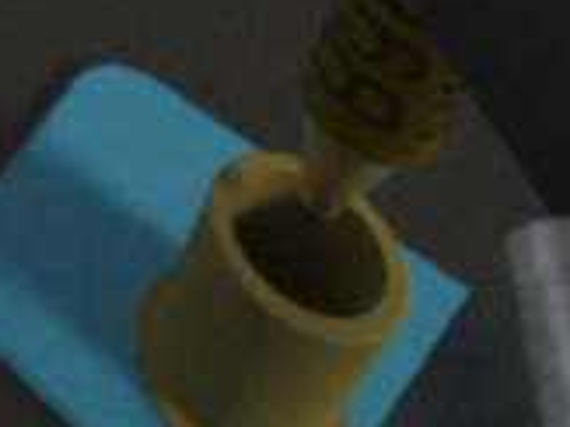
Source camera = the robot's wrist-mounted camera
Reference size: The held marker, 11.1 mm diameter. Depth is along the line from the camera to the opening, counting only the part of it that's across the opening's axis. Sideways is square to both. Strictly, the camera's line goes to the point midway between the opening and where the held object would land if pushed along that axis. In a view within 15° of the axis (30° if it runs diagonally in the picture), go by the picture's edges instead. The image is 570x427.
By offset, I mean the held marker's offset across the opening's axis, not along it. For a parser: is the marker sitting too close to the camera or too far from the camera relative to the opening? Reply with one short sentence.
It is too far from the camera.
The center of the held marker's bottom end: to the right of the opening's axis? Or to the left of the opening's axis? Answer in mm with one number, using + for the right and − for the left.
-0.6
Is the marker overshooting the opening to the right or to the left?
left
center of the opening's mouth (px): (306, 239)
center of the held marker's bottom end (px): (303, 227)
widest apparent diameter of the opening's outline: 186 px
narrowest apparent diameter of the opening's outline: 115 px
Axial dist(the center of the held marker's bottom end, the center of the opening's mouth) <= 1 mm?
yes
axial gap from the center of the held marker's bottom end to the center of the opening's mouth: 0.2 mm
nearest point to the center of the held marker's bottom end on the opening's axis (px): (306, 238)
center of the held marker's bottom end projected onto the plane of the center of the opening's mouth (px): (303, 228)
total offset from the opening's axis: 1.1 mm
